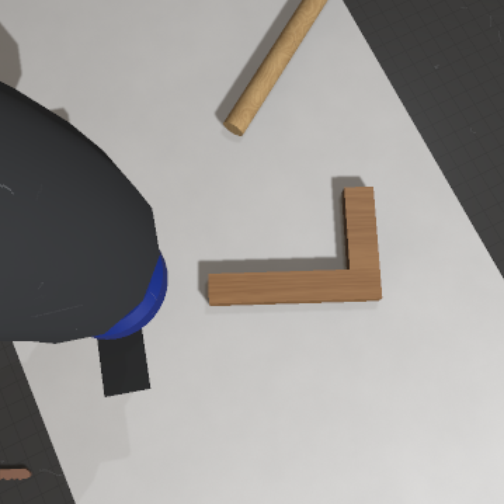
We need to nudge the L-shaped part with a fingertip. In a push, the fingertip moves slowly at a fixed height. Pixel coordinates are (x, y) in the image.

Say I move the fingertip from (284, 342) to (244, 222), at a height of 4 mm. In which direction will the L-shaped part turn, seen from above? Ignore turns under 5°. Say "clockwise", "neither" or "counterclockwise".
clockwise
